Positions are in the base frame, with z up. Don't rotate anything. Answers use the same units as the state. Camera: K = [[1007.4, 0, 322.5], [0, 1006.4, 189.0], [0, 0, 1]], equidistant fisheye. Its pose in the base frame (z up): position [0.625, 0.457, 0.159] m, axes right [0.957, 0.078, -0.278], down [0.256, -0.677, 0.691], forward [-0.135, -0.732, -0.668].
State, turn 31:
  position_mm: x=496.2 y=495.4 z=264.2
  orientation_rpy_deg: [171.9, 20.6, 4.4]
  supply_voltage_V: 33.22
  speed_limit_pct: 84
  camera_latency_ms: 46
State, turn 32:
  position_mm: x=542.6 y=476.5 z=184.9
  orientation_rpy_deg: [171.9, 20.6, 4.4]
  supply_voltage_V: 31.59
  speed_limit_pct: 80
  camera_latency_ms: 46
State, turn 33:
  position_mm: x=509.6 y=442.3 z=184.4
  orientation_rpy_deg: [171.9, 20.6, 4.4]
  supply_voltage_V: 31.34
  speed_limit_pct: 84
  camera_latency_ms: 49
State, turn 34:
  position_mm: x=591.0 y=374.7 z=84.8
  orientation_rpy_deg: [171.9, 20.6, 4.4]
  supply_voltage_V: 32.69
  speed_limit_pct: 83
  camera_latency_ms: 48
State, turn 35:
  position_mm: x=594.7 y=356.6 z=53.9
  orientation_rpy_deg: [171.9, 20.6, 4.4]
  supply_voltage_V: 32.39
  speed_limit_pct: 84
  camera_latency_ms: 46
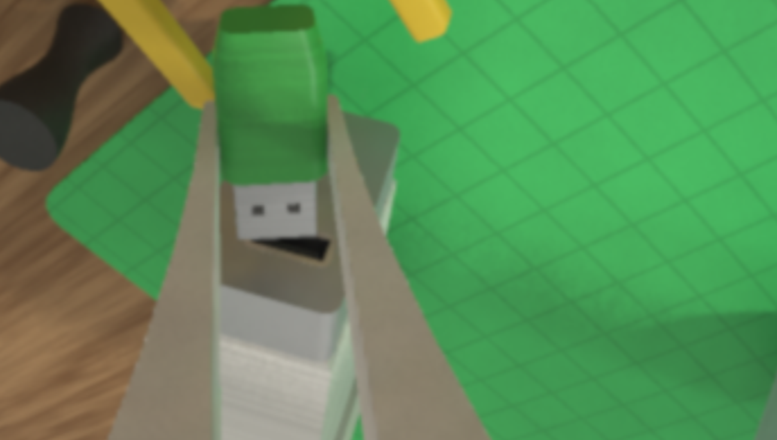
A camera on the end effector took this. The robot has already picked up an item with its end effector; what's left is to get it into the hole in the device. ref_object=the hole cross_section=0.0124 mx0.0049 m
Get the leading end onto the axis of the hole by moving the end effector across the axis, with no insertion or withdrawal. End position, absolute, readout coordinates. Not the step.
x=595.8 y=356.6 z=48.6

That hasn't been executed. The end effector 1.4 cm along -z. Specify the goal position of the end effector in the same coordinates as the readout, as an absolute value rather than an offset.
x=594.7 y=356.6 z=39.9
